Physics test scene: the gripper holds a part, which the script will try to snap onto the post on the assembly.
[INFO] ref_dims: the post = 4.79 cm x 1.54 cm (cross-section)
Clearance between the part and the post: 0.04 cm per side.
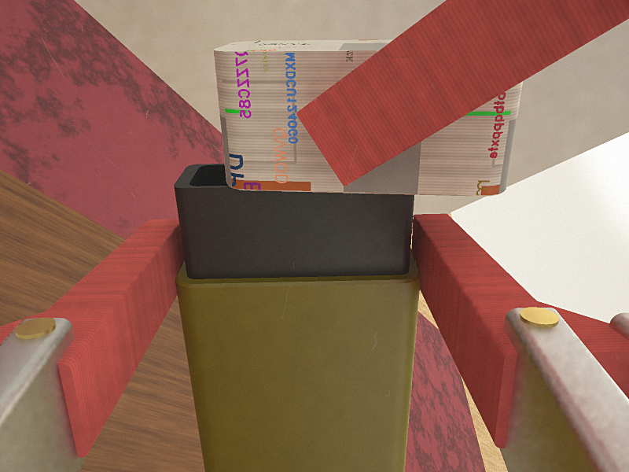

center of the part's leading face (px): (363, 175)
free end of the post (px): (295, 173)
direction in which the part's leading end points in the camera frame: [0.02, 0.90, 0.43]
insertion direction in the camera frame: [0.02, 0.90, 0.43]
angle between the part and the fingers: 54 degrees
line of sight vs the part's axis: 71 degrees
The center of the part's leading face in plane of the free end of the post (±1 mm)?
yes
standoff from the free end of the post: 0.2 mm
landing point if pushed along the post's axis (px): (363, 176)
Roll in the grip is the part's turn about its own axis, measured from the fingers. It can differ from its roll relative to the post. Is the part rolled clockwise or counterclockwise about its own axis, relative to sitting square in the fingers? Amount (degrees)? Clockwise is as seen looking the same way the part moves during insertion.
counterclockwise, 15 degrees
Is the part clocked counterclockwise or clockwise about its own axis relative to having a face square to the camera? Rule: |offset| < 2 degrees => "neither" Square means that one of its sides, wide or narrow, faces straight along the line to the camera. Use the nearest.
neither
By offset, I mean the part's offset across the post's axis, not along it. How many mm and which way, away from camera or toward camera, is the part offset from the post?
2.3 mm toward the camera.
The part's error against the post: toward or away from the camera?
Toward
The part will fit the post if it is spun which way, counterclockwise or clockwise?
counterclockwise
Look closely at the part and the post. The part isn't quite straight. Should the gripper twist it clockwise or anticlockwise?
anticlockwise
